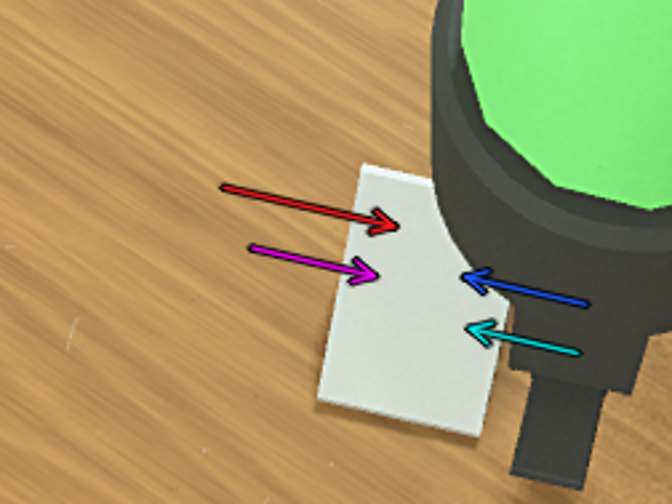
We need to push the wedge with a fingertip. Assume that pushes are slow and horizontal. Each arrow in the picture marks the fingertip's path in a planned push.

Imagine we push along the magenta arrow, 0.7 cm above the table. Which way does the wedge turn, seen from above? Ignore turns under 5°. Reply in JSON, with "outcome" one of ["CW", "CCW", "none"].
{"outcome": "none"}
